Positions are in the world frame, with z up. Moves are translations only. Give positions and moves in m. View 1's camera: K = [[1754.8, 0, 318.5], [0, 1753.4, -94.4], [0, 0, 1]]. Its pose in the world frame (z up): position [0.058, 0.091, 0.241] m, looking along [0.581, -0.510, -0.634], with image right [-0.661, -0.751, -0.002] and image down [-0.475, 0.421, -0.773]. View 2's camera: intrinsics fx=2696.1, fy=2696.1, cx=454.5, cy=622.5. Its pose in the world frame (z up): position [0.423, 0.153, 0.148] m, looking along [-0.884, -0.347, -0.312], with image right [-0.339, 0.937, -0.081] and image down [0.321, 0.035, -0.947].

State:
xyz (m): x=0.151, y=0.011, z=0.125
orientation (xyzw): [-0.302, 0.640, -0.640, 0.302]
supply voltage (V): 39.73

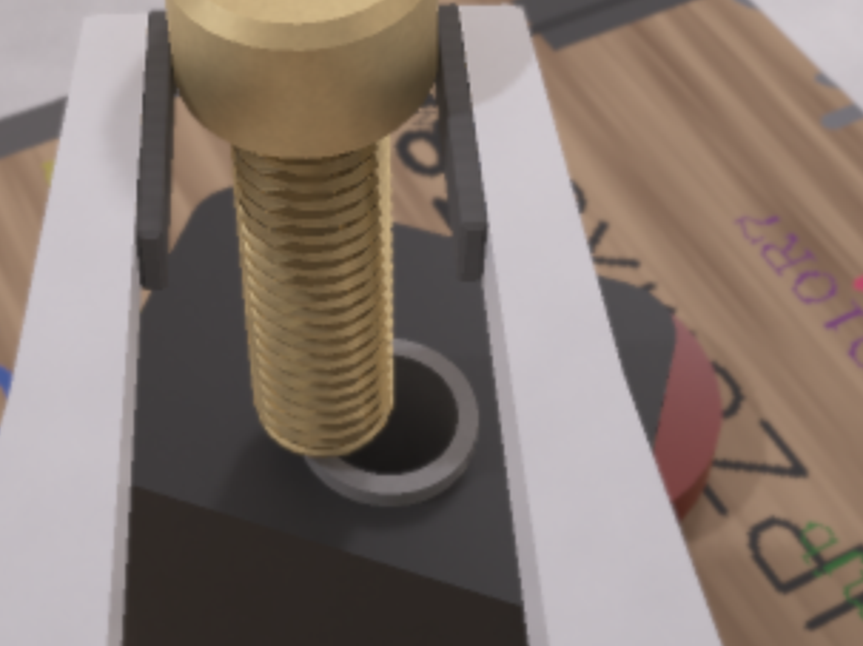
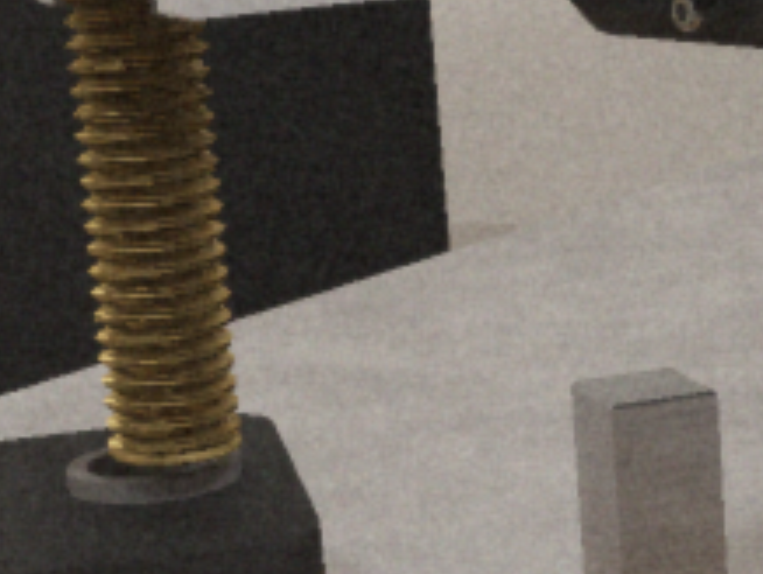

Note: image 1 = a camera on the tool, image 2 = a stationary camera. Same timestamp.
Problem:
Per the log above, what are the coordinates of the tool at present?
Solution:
x=0.151, y=0.011, z=0.125
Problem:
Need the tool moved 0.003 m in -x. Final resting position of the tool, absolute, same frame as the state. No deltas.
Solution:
x=0.148, y=0.011, z=0.125
